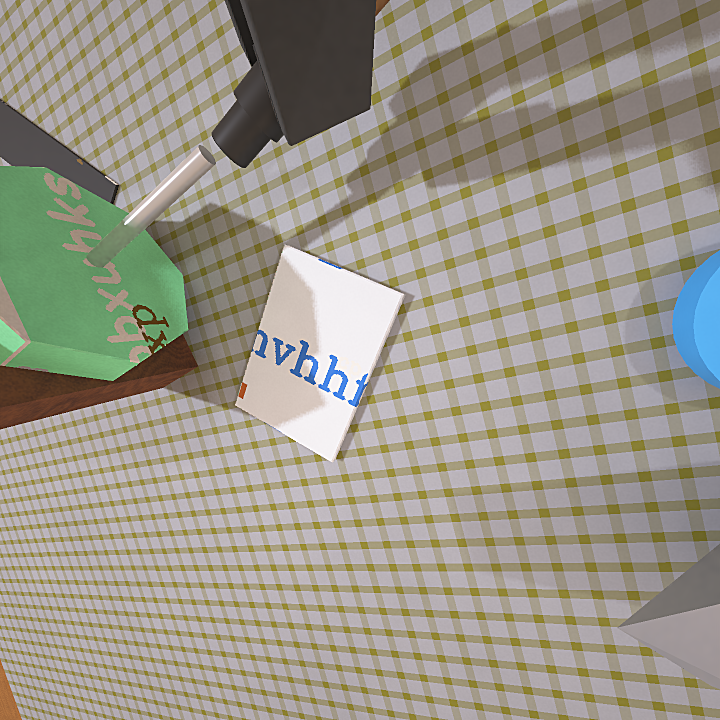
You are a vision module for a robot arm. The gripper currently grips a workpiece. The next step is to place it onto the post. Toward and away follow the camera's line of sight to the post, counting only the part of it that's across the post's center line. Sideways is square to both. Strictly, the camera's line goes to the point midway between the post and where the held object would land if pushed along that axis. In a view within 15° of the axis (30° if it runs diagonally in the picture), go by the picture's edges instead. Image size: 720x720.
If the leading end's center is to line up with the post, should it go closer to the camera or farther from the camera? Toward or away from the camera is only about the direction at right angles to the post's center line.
closer
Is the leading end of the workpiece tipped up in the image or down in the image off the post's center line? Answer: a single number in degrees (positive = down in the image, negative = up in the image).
+6
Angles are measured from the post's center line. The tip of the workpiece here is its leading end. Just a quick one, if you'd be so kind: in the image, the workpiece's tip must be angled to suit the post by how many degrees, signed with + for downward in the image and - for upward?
-6°
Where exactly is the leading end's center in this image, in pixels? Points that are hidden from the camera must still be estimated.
[228, 151]
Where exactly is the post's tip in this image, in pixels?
[207, 155]
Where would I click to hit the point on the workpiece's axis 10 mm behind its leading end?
[252, 122]
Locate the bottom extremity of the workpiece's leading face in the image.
[245, 168]
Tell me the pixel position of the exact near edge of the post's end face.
[204, 157]
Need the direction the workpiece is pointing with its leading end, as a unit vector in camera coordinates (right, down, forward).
[-0.77, 0.54, 0.35]
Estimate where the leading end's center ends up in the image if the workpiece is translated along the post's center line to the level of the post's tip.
[218, 160]
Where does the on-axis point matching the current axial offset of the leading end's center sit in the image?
[218, 144]
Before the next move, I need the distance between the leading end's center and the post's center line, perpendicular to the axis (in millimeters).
4.2
